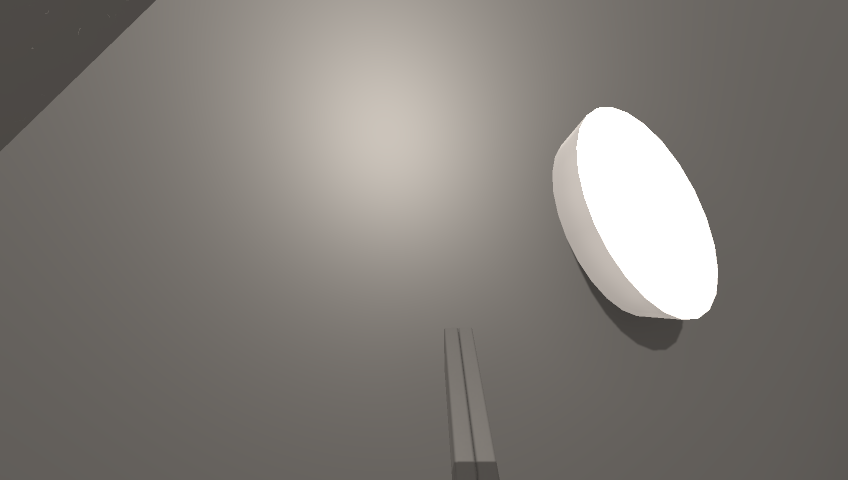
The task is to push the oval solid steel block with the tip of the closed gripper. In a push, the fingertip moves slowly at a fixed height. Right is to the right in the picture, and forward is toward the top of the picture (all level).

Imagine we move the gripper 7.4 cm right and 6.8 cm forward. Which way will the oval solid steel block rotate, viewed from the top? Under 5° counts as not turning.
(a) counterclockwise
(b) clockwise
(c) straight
b

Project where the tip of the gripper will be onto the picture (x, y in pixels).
(632, 178)
